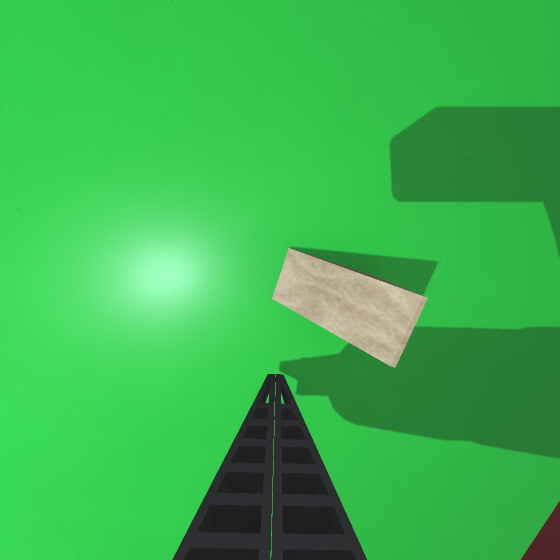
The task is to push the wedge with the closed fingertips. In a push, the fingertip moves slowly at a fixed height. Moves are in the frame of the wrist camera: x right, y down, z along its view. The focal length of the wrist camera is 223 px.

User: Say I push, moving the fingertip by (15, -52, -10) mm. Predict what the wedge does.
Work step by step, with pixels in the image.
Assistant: The push goes from (275, 378) to (305, 286).
In the image, it goes mostly up.
The center of mass is at (343, 298).
The push's line passes left of the center of mass.
Pushing up, left of the center of mass, turns it clockwise.
Answer: It slides, and turns clockwise by about 30° (seen from above).

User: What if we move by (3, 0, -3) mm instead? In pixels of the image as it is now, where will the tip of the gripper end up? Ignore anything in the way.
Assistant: (281, 381)

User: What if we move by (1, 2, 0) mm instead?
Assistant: (276, 382)

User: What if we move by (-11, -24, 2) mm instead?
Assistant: (256, 334)
